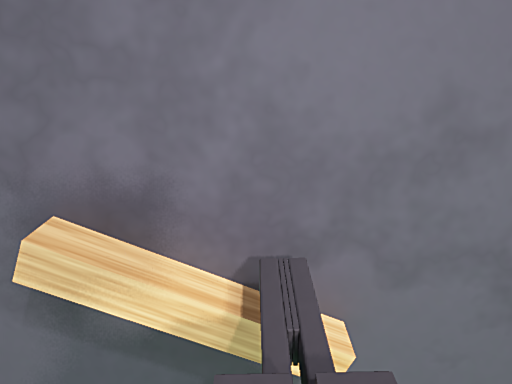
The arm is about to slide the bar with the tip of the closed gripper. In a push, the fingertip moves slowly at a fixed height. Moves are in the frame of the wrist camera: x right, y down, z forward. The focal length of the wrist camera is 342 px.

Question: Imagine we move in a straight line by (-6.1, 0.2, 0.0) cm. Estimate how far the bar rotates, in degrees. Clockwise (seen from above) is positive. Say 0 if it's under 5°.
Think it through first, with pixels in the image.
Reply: The push goes from (282, 273) to (130, 277).
In the image, it goes mostly left.
The center of mass is at (197, 304).
The push's line passes above the center of mass.
Pushing left, above the center of mass, turns it counterclockwise.
Answer: -11

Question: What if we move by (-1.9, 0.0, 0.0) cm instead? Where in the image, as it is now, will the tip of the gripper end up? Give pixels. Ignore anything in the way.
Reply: (234, 273)
